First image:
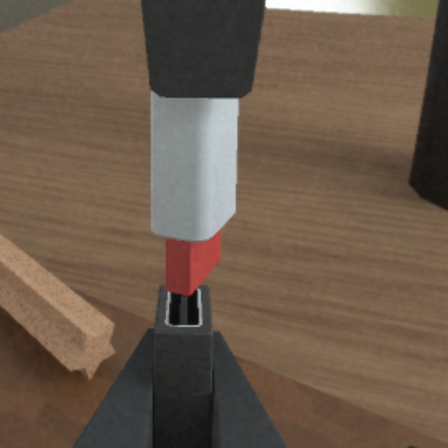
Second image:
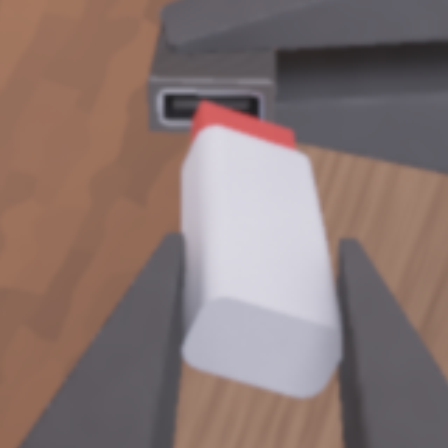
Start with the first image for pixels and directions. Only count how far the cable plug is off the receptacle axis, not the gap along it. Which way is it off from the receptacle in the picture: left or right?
Right
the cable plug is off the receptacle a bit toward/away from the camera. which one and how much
toward, 5.2 mm
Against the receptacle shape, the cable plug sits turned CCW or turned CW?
CW
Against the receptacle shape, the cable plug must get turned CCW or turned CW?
CCW
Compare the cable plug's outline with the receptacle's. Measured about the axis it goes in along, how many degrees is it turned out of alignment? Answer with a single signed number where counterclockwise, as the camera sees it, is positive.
-22.4 degrees
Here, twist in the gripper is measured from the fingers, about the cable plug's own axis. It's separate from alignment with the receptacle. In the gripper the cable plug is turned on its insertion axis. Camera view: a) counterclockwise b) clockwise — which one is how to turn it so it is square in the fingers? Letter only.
a
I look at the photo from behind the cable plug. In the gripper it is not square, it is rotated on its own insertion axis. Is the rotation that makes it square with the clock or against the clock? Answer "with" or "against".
against
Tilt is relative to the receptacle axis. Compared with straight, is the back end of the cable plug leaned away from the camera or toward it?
Toward the camera
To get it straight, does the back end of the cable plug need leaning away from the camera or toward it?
Away from the camera
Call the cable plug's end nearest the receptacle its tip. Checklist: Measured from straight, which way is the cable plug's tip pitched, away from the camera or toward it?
The tip is pitched 5.0° away from the camera.
